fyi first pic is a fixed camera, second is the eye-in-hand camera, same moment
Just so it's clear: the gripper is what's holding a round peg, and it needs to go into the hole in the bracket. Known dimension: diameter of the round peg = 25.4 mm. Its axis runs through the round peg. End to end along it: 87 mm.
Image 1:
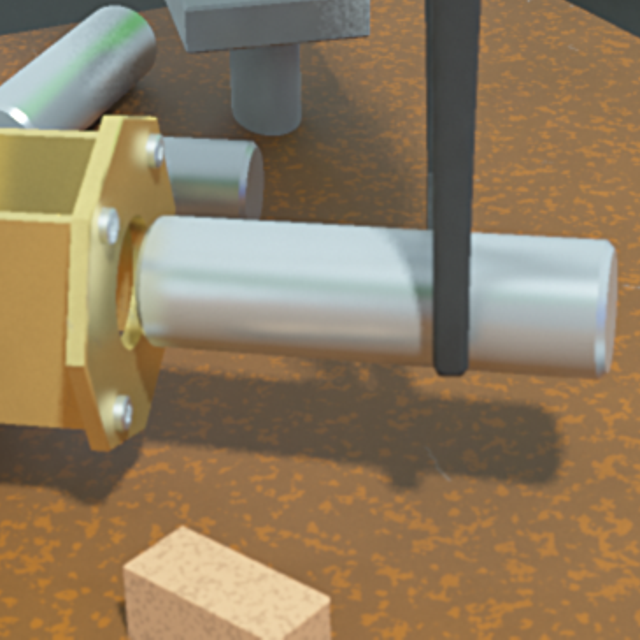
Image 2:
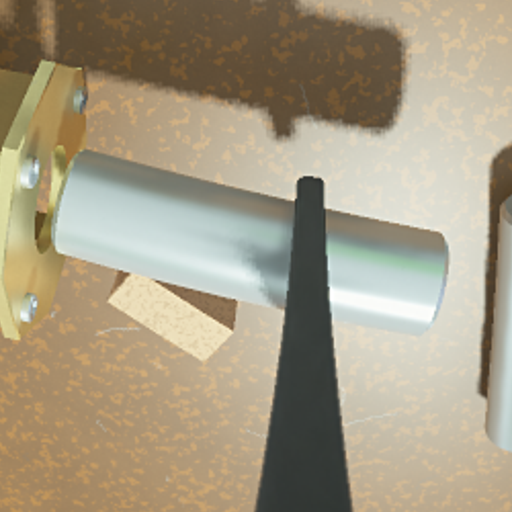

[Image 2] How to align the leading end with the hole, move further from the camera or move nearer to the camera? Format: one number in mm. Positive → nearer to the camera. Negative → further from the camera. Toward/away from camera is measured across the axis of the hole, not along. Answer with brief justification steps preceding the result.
Image 2: leading end at (67, 199), hole at (51, 199)
Image 1: leading end at (154, 280), hole at (134, 281)
Let g be the gap along the axis, d the offset away from image 2's camera, and s the offset downward in image 2
s ≈ -0.8 mm
In image 2 it looks 3.6 mm out along the axis: 0.97 g + 0.23 d = 3.6
In image 1 it looks -0.5 mm across the axis (down is positive): 1.0 d - 0.06 s = -0.5
Solving: g = 3.8 mm, d = -0.5 mm
Answer: -0.5
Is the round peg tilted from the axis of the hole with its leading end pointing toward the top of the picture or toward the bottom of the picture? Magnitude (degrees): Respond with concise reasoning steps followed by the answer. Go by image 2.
Leading end at (67, 199)
50 mm back along its center line: (277, 253)
If it were straight, that would be at (280, 235)
The difference has a component of 17.8 px toward the bottom of the picture
At about 4.31 px/mm, that's 17.8 / 4.31 = 4.1 mm
Its back end leans asin(4.1 / 50) = 5° that way, so its leading end points toward the top of the picture
Answer: 5° up
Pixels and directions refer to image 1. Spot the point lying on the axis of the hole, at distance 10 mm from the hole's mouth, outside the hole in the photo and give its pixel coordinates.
(184, 284)
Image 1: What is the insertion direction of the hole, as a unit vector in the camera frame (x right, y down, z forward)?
[-0.98, -0.05, 0.21]
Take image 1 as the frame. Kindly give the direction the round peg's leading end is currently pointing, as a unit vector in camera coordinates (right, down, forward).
[-0.95, -0.05, 0.29]
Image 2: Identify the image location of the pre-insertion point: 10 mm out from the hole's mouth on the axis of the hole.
(92, 207)
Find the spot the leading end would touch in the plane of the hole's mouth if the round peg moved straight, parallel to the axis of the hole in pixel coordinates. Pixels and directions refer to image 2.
(51, 195)
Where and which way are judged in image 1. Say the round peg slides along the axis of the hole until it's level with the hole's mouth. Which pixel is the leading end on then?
(135, 279)
